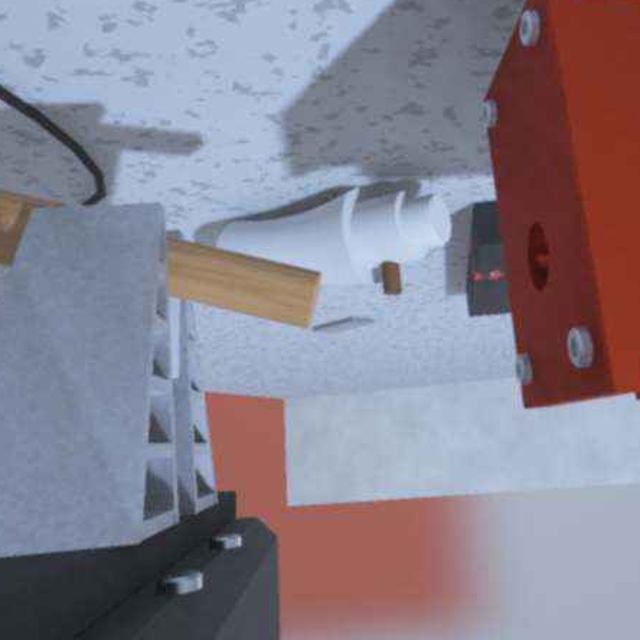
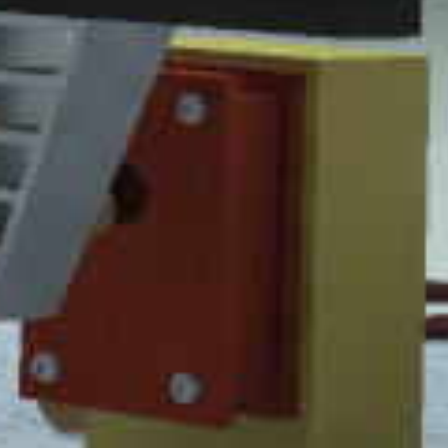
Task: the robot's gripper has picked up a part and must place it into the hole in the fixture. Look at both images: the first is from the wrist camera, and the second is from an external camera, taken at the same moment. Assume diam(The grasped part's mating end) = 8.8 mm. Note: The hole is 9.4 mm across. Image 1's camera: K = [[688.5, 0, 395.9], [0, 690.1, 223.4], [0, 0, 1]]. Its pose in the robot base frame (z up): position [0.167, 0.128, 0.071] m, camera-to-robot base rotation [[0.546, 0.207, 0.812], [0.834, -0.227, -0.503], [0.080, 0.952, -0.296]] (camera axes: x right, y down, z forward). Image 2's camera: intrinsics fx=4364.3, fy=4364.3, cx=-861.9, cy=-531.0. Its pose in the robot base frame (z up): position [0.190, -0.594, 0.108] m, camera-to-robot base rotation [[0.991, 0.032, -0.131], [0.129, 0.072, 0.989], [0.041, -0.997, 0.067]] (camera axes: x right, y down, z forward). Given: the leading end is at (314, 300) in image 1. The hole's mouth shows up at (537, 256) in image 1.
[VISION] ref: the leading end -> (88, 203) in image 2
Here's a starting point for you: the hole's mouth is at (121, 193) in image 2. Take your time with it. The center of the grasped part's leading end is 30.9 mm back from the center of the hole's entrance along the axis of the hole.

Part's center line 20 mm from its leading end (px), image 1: (186, 270)
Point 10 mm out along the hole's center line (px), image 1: (466, 260)
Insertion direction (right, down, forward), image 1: [0.99, -0.05, 0.11]
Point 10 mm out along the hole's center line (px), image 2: (84, 196)
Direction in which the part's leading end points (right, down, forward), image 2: [0.68, -0.22, 0.70]
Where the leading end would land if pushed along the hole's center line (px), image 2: (202, 194)
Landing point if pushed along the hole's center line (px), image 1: (513, 287)
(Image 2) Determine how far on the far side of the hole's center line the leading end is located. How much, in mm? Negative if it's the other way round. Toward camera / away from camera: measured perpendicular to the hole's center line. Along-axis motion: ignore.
-14.3
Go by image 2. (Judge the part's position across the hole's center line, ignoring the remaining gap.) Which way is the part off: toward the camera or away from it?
Toward the camera, 14.3 mm.
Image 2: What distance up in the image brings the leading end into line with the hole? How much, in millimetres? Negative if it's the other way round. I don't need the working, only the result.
1.1
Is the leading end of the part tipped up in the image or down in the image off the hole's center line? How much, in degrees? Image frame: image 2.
17° up
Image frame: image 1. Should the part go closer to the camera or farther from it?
Closer
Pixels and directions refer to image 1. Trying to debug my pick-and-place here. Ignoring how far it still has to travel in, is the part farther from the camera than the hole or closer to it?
Farther
